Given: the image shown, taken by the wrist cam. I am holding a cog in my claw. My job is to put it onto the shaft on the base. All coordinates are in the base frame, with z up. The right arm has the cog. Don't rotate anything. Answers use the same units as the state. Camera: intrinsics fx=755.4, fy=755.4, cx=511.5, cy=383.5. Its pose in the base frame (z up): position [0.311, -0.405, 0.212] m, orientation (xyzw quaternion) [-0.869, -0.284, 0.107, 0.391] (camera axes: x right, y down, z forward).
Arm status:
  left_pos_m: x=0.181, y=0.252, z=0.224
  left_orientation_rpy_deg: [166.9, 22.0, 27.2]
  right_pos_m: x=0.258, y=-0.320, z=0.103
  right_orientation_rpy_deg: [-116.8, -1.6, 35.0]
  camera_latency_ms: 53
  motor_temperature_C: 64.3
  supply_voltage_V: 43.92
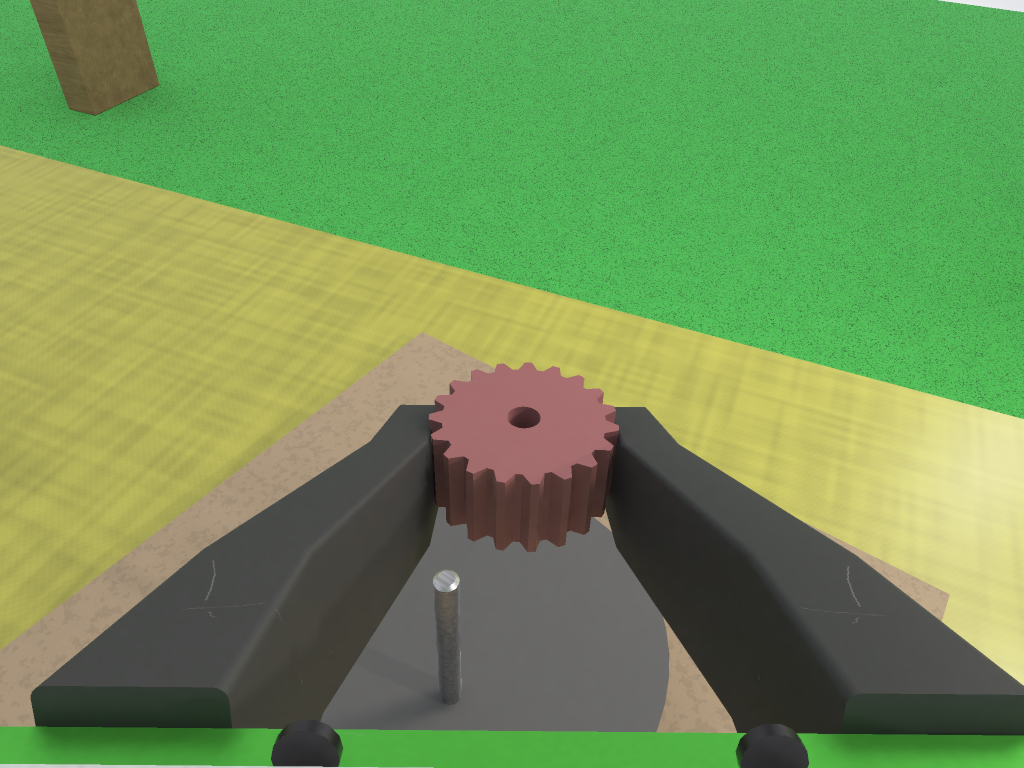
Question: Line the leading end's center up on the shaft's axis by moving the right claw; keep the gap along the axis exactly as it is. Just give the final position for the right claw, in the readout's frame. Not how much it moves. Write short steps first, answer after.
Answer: Now at x=0.258, y=-0.320, z=0.103
Move by x=-0.010, y=-0.011, z=0.000
x: 0.258 - 0.010 = 0.248
y: -0.320 - 0.011 = -0.331
z: 0.103 + 0.000 = 0.103
Final answer: x=0.248, y=-0.331, z=0.103

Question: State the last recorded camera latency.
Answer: 53 ms

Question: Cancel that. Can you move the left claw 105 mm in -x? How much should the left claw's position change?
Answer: x=-0.105, y=0.000, z=0.000
